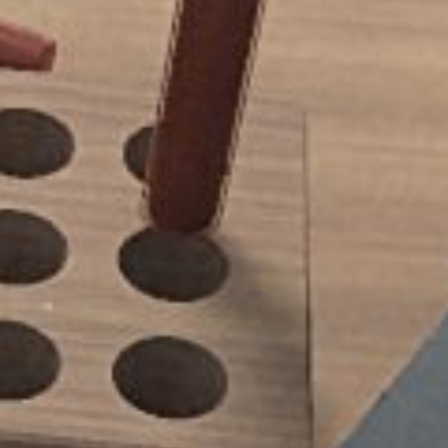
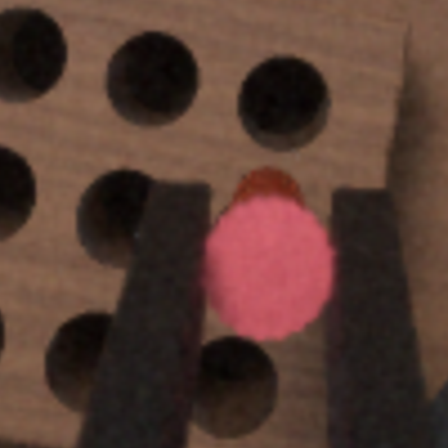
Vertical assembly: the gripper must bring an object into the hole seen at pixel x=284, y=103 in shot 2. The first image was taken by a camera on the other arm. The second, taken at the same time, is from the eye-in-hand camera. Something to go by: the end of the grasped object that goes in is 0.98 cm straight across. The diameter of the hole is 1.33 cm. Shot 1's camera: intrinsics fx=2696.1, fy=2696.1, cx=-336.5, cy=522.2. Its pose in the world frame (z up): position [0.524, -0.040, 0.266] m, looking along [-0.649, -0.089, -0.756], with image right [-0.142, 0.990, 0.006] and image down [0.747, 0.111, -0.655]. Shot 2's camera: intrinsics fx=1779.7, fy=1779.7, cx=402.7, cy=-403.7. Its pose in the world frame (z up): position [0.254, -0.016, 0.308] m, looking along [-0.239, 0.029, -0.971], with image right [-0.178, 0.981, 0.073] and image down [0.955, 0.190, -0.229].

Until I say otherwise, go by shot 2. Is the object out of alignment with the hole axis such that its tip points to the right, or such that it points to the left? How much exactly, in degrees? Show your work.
Tip at (267, 202)
50 mm back along its center line: (267, 233)
If it were straight, that would be at (267, 247)
The difference has a component of 0.3 px to the right
At about 8.9 px/mm, that's 0.3 / 8.9 = 0.0 mm
Its rear end leans asin(0.0 / 50) = 0° that way
Answer: 0 deg

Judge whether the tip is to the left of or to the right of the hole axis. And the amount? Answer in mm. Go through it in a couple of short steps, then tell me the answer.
Tip at (267, 202), hole at (284, 103)
Gap along the axis ≈ 2.1 mm
Pushed straight in, it lands at (267, 201)
Its miss has a component of 14.8 px to the left
Scale that way ≈ 7.07 px/mm
Offset = 14.8 / 7.07 = 2.1 mm
Answer: left, 2.1 mm

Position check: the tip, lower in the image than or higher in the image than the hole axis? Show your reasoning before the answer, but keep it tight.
Tip at (267, 202), hole at (284, 103)
Gap along the axis ≈ 2.1 mm
Pushed straight in, it lands at (267, 201)
Its miss has a component of 97.5 px toward the bottom of the picture
Scale that way ≈ 7.37 px/mm
Offset = 97.5 / 7.37 = 13.2 mm
Answer: lower

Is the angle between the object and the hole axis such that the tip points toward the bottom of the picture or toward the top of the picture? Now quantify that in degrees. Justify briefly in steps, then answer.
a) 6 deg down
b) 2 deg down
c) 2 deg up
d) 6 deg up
Tip at (267, 202)
50 mm back along its center line: (267, 233)
If it were straight, that would be at (267, 247)
The difference has a component of 14.6 px toward the top of the picture
At about 9.38 px/mm, that's 14.6 / 9.38 = 1.6 mm
Its rear end leans asin(1.6 / 50) = 2° that way, so its tip points toward the bottom of the picture
Answer: b

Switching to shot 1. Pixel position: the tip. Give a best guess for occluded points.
(179, 218)

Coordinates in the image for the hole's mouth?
(176, 157)

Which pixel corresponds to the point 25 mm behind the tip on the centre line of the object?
(211, 50)

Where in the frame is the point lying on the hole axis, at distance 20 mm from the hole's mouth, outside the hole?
(201, 29)

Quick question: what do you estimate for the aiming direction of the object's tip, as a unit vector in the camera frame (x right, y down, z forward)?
[-0.01, 0.68, 0.73]

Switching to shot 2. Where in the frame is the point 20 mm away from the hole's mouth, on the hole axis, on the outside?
(285, 111)

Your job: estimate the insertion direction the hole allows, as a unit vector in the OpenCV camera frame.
[-0.07, 0.23, 0.97]

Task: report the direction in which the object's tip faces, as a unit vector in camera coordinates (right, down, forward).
[-0.07, 0.26, 0.96]

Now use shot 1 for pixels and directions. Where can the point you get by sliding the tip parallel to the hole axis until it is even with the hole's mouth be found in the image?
(176, 231)

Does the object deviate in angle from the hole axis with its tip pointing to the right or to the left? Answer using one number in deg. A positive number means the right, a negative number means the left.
0

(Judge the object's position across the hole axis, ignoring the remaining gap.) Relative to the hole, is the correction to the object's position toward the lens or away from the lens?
Away from the lens

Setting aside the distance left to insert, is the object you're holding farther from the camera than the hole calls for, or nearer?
Nearer
